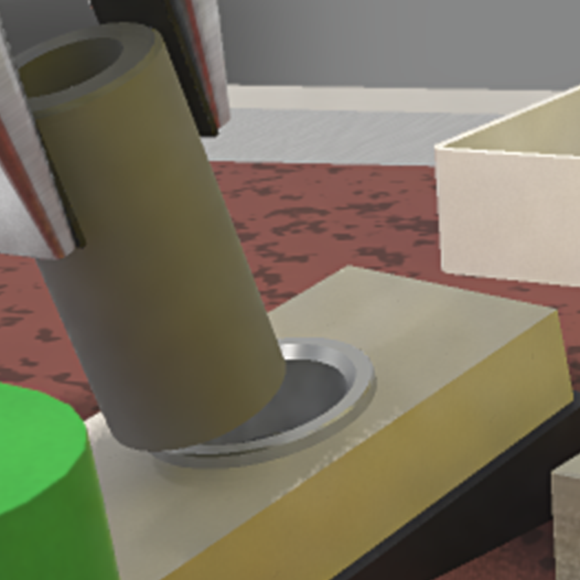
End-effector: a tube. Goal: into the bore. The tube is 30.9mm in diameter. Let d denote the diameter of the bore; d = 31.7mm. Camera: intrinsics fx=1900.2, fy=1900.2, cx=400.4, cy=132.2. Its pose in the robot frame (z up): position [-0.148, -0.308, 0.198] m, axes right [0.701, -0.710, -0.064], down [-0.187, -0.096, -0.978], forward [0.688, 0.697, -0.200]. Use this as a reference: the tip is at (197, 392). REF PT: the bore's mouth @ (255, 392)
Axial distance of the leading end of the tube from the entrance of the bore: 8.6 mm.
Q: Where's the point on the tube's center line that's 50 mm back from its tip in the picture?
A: (90, 132)

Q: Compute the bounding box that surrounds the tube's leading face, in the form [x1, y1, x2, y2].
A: [108, 337, 285, 451]

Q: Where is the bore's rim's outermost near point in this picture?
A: (266, 432)

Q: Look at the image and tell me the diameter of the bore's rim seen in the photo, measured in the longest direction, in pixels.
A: 183 px

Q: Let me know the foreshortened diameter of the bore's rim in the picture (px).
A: 79 px

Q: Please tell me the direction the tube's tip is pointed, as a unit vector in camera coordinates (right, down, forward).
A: [0.28, 0.86, 0.42]

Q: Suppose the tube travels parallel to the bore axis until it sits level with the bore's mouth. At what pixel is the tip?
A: (208, 437)

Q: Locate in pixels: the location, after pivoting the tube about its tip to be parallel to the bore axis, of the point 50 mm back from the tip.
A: (123, 111)

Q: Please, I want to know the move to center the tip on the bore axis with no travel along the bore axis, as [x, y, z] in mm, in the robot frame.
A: [14.5, 4.5, 2.8]

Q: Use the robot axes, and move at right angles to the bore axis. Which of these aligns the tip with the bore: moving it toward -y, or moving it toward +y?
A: +y

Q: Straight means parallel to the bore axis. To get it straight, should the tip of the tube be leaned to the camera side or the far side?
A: Lean it 5° to the camera side.

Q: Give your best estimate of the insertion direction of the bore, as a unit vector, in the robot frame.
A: [0.19, 0.00, -0.98]

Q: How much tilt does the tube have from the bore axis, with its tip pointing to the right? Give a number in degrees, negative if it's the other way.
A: +6

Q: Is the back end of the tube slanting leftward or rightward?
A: It slants leftward.

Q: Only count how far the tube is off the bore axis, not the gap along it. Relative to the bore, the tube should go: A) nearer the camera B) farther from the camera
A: B

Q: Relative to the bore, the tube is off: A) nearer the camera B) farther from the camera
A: A
